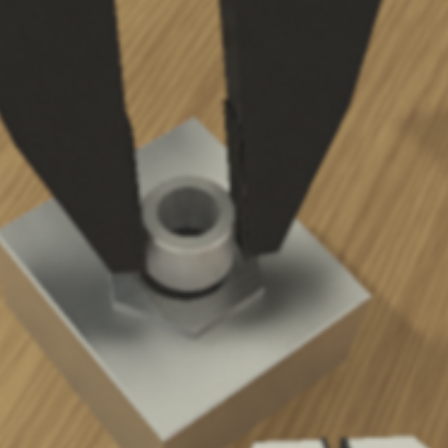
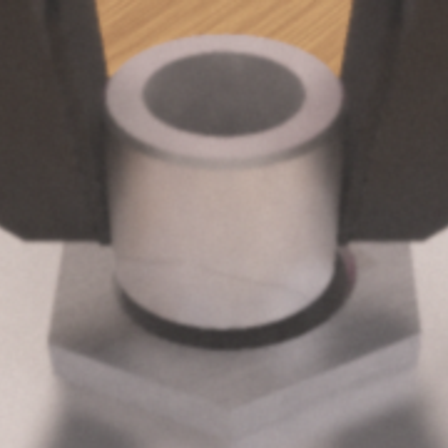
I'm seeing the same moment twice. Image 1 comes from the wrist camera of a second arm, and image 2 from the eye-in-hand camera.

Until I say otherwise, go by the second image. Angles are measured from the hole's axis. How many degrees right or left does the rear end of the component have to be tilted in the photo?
3° left.
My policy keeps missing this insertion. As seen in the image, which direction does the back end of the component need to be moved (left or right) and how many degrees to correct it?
Left, 3 degrees
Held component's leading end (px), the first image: (187, 251)
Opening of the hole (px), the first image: (183, 256)
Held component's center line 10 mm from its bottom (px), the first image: (188, 224)
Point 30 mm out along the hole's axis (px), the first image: (191, 170)
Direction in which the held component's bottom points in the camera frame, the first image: [0.00, 0.53, 0.85]
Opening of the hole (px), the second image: (234, 272)
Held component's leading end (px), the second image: (224, 257)
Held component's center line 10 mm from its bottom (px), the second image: (224, 147)
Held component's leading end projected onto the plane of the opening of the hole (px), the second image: (224, 274)
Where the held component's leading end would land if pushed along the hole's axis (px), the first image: (187, 255)
